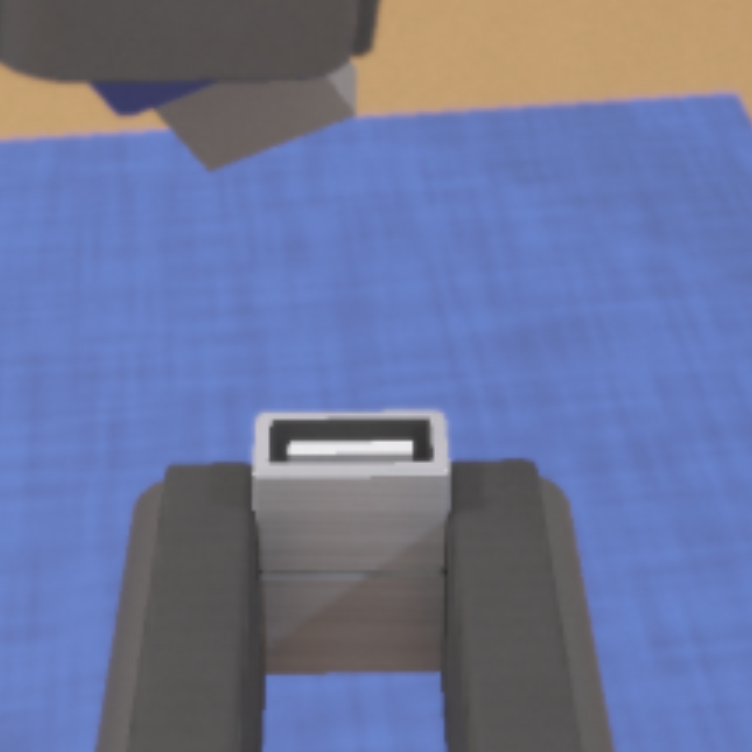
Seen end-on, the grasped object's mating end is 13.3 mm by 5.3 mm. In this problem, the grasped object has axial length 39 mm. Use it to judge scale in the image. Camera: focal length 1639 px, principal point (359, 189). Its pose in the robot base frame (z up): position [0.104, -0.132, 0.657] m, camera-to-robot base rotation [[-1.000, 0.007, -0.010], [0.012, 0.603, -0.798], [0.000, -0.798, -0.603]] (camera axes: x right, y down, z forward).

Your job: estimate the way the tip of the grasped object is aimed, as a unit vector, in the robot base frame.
[-0.47, -0.17, -0.87]

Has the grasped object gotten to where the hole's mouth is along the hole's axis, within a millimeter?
no

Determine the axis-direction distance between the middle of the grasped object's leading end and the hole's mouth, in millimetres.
29.6 mm

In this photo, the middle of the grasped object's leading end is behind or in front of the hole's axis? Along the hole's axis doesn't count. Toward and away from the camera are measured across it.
behind

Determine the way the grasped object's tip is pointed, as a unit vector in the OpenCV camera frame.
[0.47, 0.58, 0.66]

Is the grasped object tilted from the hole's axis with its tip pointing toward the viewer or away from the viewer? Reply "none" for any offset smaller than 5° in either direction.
away

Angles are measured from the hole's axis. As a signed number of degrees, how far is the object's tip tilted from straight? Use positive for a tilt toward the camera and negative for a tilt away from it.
-18°

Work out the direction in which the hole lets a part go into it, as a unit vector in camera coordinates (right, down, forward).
[0.01, 0.86, 0.50]

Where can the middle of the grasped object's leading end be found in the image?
(283, 121)

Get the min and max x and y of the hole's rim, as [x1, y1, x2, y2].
[268, 417, 434, 464]

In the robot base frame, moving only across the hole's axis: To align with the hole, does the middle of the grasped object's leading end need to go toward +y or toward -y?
+y

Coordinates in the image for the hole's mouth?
(350, 440)

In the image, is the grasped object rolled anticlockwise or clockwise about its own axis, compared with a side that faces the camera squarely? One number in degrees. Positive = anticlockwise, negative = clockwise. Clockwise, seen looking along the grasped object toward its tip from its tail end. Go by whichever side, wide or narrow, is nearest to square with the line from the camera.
-28

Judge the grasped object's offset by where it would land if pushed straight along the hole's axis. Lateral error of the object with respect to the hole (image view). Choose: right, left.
Left

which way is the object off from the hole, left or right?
left

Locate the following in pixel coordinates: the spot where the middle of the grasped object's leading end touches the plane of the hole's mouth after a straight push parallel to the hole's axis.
(293, 419)

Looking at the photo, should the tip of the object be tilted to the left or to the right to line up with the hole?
To the left.

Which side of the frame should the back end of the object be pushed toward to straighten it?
Right

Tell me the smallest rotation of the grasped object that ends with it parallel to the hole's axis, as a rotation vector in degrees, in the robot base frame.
[17, -28, -3]

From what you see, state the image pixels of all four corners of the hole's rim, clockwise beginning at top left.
(270, 419), (430, 417), (434, 462), (268, 464)
